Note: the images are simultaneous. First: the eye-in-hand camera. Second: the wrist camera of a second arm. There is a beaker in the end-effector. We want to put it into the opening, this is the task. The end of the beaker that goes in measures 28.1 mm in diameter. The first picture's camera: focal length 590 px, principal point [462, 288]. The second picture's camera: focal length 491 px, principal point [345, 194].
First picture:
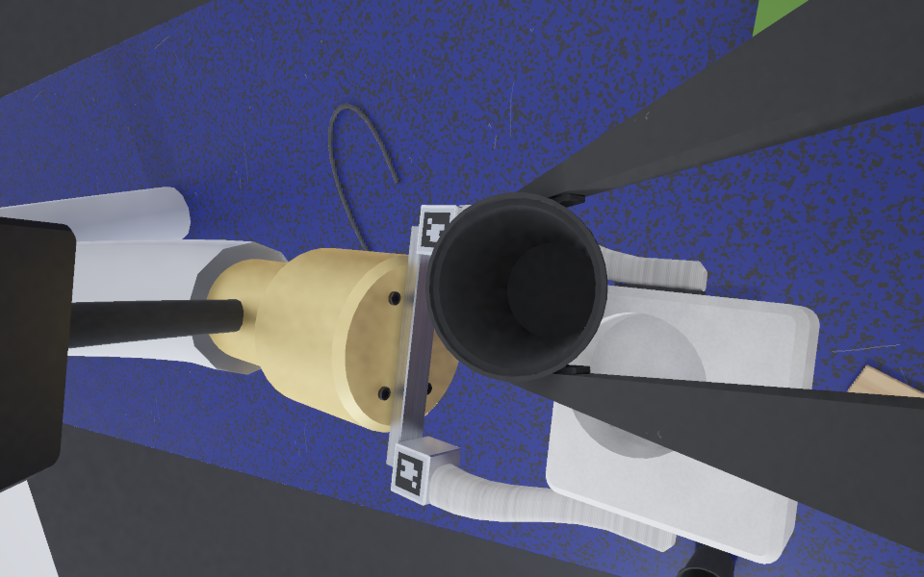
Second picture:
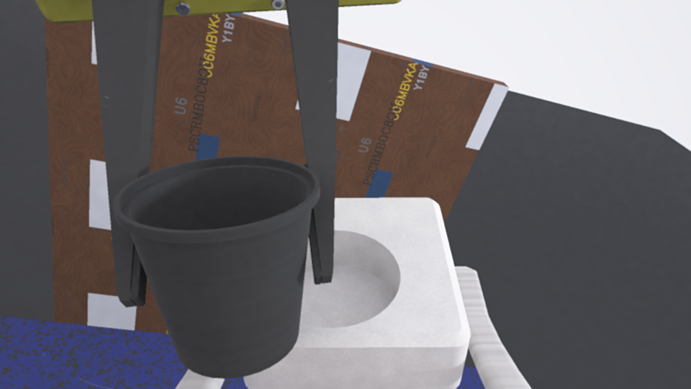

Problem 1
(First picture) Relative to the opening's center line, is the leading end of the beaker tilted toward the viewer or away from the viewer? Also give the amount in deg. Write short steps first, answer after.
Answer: Leading end at [553, 290]
30 mm back along its center line: [520, 287]
If it were straight, that would be at [492, 284]
The difference has a component of 25.8 px toward the viewer
At about 3.72 px/mm, that's 25.8 / 3.72 = 6.9 mm
Its back end leans asin(6.9 / 30) = 13° that way, so its leading end points away from the viewer
Answer: away, 13°
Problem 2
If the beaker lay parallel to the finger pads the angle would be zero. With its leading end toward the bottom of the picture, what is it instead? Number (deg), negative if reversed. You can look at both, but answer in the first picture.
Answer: -2
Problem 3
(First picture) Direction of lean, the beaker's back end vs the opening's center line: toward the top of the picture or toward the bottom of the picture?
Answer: down
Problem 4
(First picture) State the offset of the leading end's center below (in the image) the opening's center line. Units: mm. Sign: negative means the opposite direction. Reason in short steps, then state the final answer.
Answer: Leading end at [553, 290], opening at [631, 384]
Gap along the axis ≈ 3.7 mm
Pushed straight in, it lands at [560, 291]
Its miss has a component of 96.5 px toward the top of the picture
Scale that way ≈ 3.77 px/mm
Offset = 96.5 / 3.77 = 25.6 mm
Answer: -25.6
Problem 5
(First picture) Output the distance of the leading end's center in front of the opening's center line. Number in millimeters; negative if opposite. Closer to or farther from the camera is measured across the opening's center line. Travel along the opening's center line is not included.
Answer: -18.6
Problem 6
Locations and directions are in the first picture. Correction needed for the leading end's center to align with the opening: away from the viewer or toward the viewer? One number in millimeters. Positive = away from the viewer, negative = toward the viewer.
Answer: -18.6
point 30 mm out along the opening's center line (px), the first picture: [580, 396]
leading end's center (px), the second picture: [238, 334]
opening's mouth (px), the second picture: [333, 273]
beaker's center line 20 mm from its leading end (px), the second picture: [229, 260]
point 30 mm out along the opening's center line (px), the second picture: [330, 184]
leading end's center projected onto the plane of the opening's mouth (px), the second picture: [241, 344]
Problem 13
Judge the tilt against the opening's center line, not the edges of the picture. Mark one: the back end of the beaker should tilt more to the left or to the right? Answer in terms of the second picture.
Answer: left
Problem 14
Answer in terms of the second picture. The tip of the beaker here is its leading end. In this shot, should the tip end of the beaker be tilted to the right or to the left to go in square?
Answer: It should be tilted to the right.
